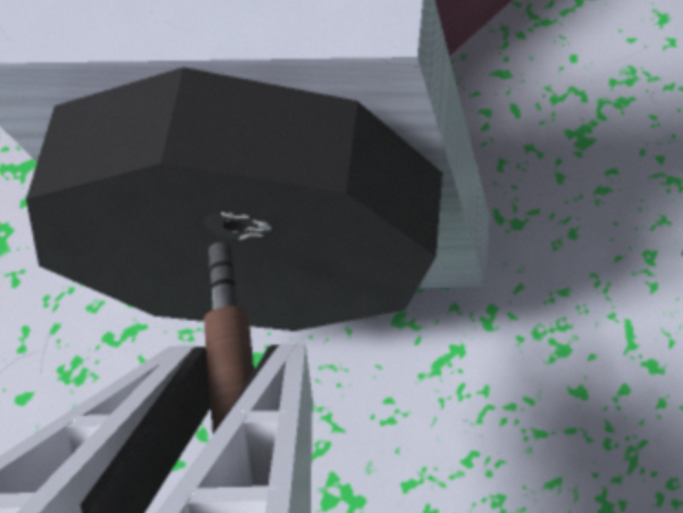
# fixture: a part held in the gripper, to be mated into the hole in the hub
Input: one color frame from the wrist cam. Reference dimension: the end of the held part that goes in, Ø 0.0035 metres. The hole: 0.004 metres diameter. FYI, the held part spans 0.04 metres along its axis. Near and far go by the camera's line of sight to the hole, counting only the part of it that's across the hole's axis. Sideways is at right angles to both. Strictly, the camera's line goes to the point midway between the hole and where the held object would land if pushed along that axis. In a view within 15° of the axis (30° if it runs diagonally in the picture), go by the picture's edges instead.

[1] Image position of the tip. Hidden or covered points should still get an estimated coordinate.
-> [220, 246]
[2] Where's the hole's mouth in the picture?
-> [235, 226]
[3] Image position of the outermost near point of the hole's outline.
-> [236, 220]
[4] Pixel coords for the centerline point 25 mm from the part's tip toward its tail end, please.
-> [231, 379]
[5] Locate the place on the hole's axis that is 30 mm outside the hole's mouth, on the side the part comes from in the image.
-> [201, 405]
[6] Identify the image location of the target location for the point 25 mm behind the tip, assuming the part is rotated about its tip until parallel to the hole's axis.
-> [191, 394]
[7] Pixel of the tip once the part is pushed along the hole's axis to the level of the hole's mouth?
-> [222, 232]
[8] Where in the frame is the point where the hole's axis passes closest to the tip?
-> [232, 240]
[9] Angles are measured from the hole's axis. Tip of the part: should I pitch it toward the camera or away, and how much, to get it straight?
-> Toward, 13°
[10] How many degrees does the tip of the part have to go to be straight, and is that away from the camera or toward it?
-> 13°, toward the camera
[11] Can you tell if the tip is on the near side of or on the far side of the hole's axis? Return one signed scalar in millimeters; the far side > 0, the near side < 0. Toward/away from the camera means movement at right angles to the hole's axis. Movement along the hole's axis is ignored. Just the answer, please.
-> 3.1
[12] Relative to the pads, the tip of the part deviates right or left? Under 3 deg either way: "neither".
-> left
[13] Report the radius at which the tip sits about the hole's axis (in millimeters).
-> 3.5 mm
